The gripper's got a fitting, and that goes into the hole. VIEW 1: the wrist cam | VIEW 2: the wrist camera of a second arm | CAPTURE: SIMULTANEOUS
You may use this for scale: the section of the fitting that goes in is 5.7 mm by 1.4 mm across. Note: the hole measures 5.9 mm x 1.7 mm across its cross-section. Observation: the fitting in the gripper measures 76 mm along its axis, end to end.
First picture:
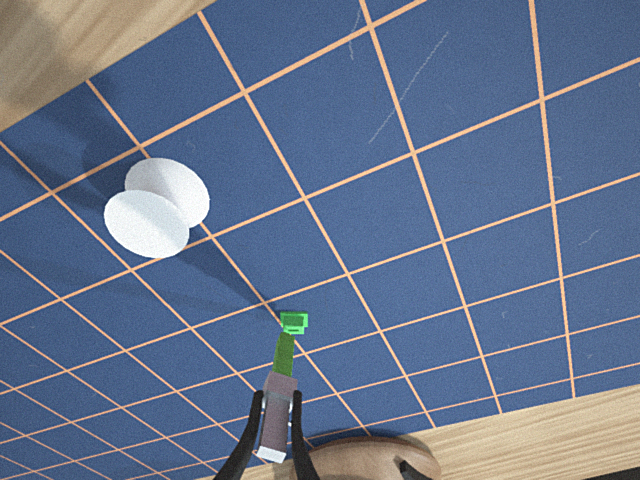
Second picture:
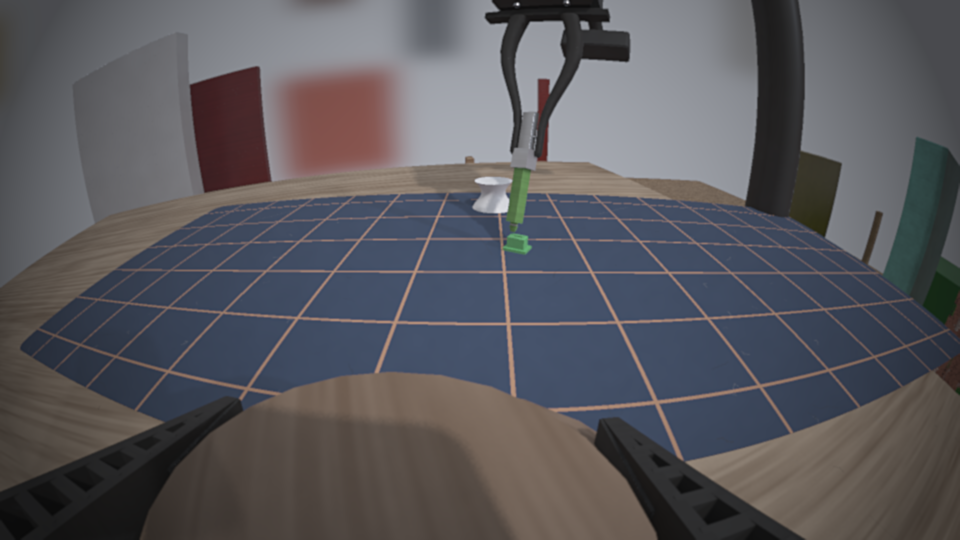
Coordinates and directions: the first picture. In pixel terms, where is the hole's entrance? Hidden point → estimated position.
(293,330)
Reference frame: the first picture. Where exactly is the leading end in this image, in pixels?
(286,333)
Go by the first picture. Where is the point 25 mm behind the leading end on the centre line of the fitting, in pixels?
(282,361)
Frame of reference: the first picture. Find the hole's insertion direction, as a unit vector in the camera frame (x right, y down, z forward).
[0.00, -0.59, 0.80]
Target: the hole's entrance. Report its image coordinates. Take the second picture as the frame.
(517,236)
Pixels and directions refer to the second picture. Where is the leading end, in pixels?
(512,231)
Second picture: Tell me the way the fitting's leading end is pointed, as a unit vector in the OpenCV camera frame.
[-0.15, 0.97, 0.17]
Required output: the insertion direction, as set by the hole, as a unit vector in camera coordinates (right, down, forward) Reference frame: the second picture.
[0.01, 0.90, 0.45]
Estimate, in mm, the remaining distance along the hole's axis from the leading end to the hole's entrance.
2.1 mm
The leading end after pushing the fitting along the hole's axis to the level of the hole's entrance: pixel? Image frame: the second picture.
(512,235)
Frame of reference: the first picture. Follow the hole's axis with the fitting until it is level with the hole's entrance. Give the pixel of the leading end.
(286,330)
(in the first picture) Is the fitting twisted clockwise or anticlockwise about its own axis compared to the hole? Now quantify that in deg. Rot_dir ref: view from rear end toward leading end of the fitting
Hard to tell from this view: somewhere between 45 deg clockwise and 10 deg clockwise. A closer look or another angle would help.
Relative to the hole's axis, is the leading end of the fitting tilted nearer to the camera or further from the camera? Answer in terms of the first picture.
Further
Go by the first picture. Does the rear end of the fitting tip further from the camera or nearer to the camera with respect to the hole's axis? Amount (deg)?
Nearer, 19 deg
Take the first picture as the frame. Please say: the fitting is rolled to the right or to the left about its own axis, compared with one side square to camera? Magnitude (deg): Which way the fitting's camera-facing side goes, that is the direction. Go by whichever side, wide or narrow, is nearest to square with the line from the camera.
Unclear from this view: somewhere between 5 deg left and 30 deg right. A closer look or another angle would help.
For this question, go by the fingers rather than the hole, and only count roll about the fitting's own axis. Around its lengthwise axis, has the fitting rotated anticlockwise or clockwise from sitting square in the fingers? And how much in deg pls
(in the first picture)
Can't tell exactly from this view: somewhere between 41 deg clockwise and 7 deg clockwise. I'd look again from closer, or from another side.
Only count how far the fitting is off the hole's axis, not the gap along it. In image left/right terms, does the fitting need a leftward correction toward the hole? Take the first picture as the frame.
No
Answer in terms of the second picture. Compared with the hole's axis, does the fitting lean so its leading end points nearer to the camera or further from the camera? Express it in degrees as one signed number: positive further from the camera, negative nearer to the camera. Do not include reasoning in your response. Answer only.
-17
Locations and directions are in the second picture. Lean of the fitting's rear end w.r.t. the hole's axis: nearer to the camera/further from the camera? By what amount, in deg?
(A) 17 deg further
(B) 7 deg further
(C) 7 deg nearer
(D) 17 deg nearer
A
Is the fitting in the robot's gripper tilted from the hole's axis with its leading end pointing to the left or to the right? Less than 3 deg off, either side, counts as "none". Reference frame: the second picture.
Left
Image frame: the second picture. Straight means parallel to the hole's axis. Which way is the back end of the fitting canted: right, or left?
It's canted right.
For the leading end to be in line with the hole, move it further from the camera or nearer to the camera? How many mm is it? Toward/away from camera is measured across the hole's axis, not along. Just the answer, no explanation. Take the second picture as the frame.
Nearer, 1.6 mm
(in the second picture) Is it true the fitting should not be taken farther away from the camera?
Yes
